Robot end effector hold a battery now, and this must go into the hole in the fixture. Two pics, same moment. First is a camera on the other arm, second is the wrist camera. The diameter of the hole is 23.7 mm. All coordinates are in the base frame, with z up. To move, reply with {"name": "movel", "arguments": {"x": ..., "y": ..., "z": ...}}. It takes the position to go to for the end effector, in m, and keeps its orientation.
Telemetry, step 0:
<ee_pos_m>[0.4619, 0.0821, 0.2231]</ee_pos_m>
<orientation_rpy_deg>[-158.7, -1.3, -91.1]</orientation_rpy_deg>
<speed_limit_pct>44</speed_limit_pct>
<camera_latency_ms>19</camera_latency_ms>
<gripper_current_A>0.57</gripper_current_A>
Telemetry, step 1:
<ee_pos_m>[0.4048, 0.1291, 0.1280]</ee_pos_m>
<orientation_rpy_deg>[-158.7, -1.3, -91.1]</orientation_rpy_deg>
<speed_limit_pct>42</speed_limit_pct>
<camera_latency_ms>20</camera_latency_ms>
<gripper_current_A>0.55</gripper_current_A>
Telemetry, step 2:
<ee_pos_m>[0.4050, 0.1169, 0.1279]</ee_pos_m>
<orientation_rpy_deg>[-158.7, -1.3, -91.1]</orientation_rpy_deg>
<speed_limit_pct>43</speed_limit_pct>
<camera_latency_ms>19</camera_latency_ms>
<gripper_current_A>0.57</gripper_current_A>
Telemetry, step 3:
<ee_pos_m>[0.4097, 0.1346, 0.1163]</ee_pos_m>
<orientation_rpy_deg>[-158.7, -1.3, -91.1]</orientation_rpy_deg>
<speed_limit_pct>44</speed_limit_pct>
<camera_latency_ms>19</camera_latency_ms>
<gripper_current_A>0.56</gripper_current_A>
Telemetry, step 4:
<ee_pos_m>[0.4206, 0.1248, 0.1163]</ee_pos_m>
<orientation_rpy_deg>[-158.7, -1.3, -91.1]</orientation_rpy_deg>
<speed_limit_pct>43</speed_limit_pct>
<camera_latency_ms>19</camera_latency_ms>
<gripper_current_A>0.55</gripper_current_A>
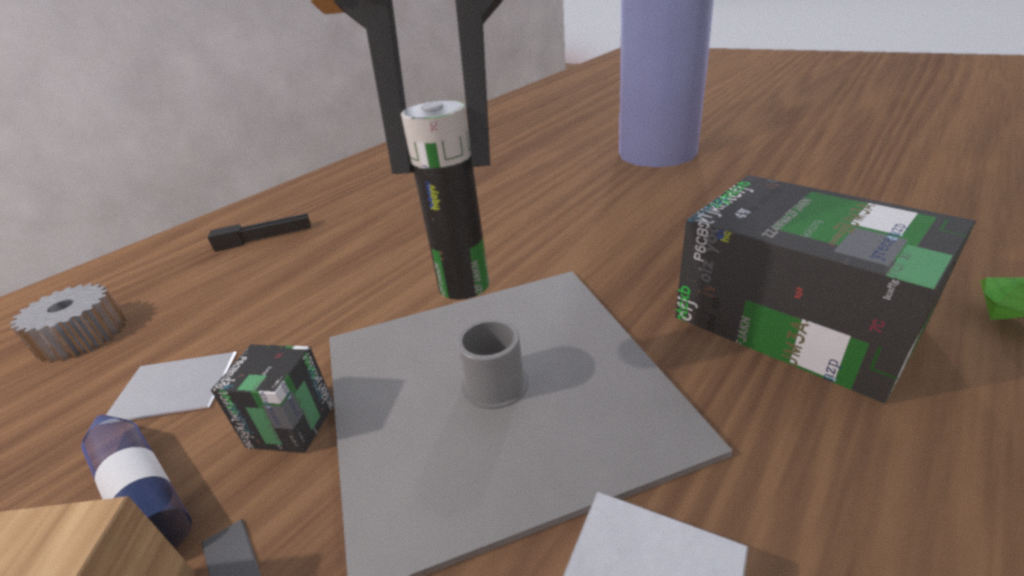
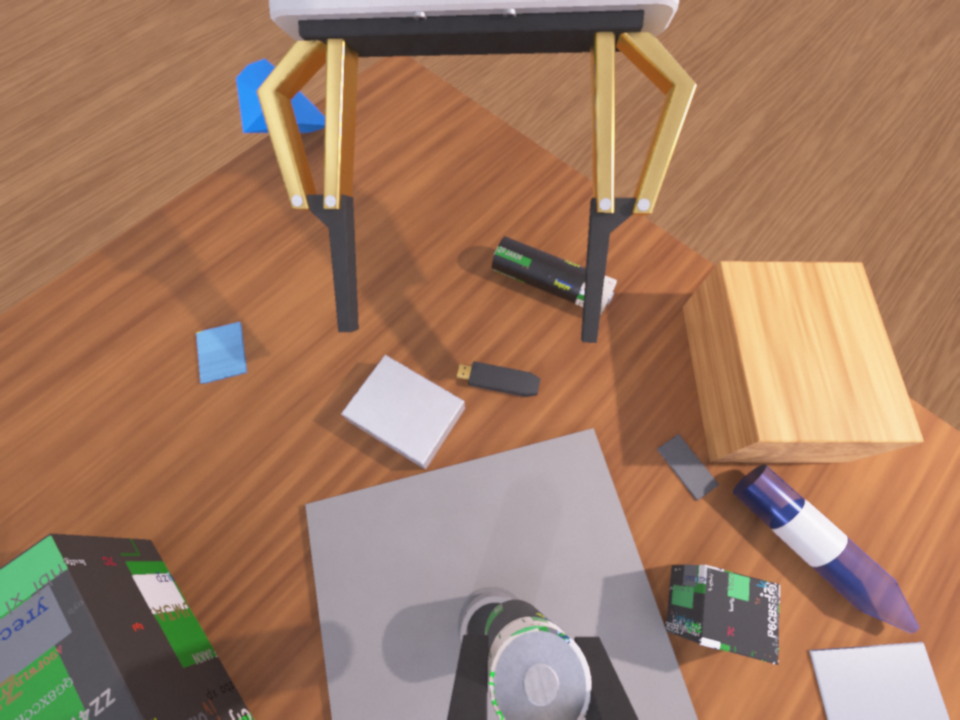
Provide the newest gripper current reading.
0.55 A

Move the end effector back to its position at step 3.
{"name": "movel", "arguments": {"x": 0.4097, "y": 0.1346, "z": 0.1163}}
